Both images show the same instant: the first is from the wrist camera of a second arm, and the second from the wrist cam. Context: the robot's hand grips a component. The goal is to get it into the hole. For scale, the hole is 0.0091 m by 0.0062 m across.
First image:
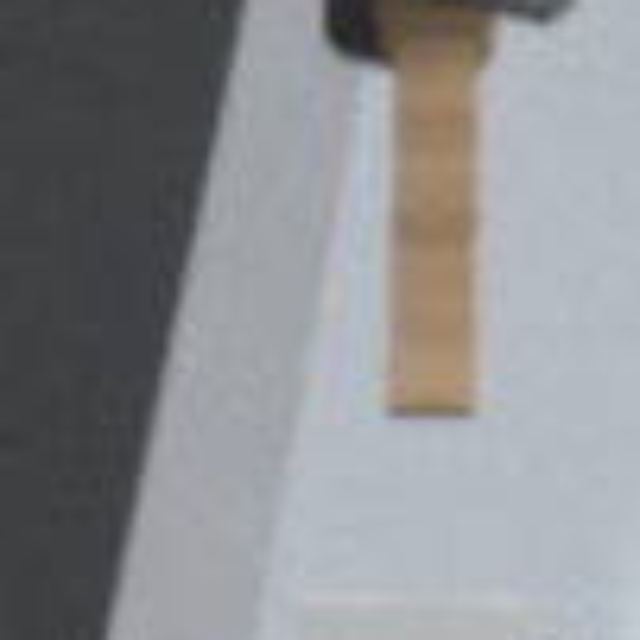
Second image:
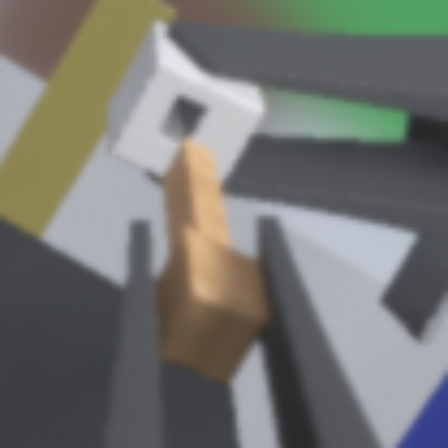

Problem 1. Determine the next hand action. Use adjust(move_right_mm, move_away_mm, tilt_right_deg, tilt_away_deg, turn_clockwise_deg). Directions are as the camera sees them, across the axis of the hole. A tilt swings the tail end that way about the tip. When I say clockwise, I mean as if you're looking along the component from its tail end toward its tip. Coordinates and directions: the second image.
adjust(0.0, 0.0, 0, 0, 0)
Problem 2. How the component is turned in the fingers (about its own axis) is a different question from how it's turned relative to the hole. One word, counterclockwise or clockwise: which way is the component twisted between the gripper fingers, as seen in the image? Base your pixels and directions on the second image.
clockwise
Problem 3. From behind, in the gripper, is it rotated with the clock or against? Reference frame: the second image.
with
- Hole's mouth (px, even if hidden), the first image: [429, 611]
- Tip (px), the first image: [430, 412]
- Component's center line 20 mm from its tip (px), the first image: [434, 214]
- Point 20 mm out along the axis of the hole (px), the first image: [431, 404]
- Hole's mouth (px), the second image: [181, 121]
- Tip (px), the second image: [187, 164]
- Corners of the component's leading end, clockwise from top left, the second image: [184, 137], [212, 150], [189, 190], [161, 177]
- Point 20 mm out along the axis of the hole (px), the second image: [187, 166]
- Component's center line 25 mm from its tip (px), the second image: [196, 231]
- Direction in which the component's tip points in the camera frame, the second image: [-0.07, -0.36, 0.93]
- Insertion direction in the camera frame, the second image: [-0.07, -0.36, 0.93]
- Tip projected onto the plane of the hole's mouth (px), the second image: [181, 121]
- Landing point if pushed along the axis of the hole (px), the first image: [428, 611]
